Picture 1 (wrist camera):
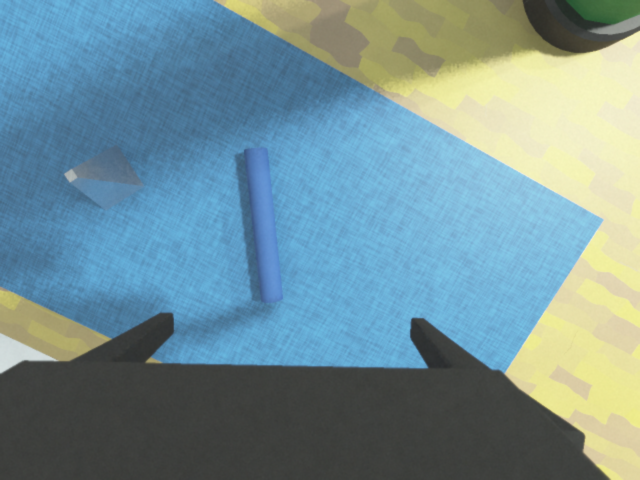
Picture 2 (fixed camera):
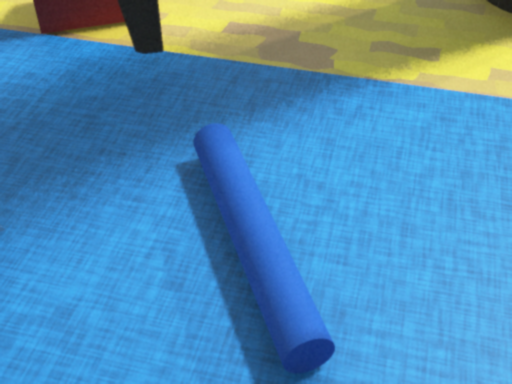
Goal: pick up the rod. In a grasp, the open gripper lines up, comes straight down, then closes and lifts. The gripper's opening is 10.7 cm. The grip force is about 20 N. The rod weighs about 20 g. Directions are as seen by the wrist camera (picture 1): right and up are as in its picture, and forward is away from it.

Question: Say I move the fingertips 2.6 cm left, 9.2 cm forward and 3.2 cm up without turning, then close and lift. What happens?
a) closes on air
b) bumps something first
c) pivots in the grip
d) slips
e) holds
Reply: e

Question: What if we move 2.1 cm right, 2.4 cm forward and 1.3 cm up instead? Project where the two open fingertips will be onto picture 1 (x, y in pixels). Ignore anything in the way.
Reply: [234, 286] and [438, 291]

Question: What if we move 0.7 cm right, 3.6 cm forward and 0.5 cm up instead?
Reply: [213, 297] and [405, 302]
